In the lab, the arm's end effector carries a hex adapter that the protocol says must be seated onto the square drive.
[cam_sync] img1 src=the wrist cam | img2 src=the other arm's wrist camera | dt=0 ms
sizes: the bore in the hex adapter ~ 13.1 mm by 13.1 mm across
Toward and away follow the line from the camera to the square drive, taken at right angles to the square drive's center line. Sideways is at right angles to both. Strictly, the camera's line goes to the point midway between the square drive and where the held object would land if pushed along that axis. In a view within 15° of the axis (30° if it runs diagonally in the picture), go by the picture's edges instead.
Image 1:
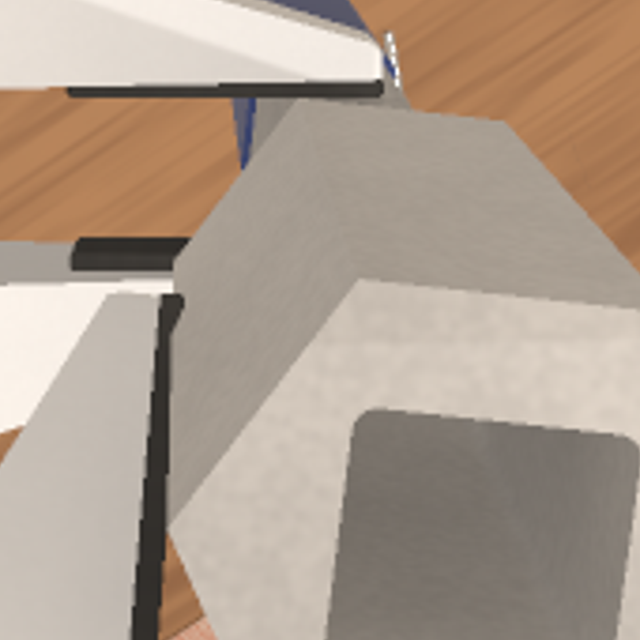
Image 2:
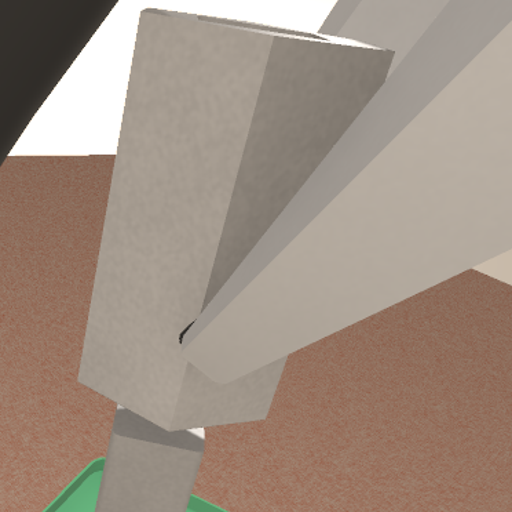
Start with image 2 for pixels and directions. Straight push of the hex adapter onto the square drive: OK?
Yes. It's lined up and straight, so push it straight on.
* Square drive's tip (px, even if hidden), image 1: (367, 254)
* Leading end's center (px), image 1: (378, 283)
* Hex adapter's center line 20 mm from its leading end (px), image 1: (415, 383)
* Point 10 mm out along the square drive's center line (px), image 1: (382, 294)
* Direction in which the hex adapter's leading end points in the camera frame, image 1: [-0.02, -0.09, 1.00]
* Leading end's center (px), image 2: (171, 374)
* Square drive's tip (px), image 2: (160, 417)
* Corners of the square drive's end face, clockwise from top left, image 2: (120, 386), (203, 402), (204, 453), (112, 434)
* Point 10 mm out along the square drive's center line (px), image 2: (175, 358)
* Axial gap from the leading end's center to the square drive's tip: 7.4 mm
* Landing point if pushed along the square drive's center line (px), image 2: (160, 417)
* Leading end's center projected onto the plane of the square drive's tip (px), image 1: (367, 254)
